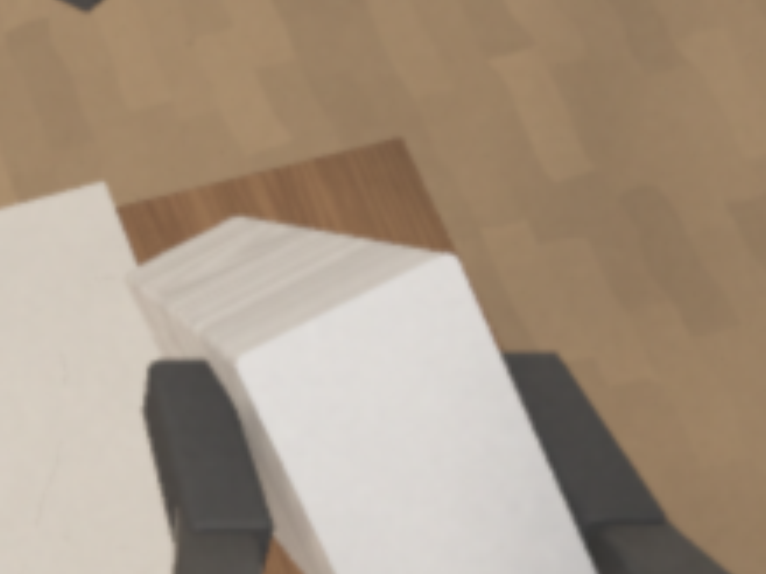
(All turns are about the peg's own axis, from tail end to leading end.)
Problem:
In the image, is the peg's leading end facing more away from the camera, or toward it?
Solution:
away

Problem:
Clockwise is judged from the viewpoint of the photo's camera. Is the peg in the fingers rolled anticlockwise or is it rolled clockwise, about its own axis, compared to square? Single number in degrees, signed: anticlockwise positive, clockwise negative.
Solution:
27

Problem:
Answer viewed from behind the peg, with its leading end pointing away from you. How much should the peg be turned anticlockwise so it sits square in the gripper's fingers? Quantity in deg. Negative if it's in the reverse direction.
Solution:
-27

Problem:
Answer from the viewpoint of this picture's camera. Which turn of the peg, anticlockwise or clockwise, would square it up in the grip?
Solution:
clockwise
